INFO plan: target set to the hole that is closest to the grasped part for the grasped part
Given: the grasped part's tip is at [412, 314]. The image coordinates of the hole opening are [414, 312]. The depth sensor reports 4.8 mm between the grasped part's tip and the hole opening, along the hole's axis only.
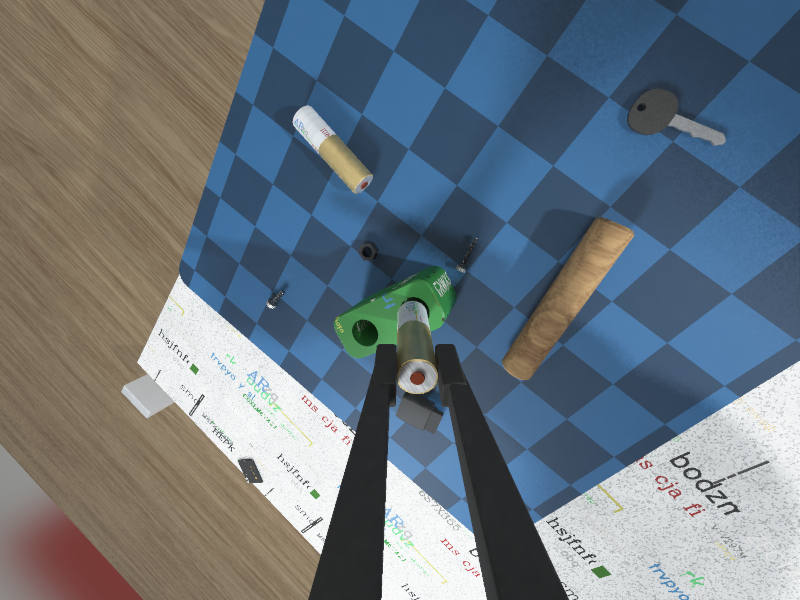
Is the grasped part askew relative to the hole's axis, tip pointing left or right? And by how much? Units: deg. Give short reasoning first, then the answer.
Tip at [412, 314]
50 mm back along its center line: [415, 358]
If it were straight, that would be at [381, 347]
The difference has a component of 32.7 px right
At about 2.0 px/mm, that's 32.7 / 2.0 = 16.4 mm
Its rear end leans asin(16.4 / 50) = 19° that way, so its tip points left
Answer: Left, 19°
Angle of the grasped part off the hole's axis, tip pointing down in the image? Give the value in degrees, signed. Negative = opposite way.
-5
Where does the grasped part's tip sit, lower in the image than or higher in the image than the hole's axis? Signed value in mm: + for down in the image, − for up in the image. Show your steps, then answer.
Tip at [412, 314], hole at [414, 312]
Gap along the axis ≈ 4.8 mm
Pushed straight in, it lands at [414, 312]
Its miss has a component of 0.0 px up in the image
Scale that way ≈ 1.49 px/mm
Offset = 0.0 / 1.49 = 0.0 mm
Answer: 0.0
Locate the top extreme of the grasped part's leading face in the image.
[412, 300]
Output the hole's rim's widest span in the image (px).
31 px
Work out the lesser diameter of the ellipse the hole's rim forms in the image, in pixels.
28 px
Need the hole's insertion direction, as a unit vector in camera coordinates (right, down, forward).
[0.33, -0.28, 0.90]
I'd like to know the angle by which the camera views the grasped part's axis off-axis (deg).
25°
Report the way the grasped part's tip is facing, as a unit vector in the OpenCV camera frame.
[0.00, -0.38, 0.93]
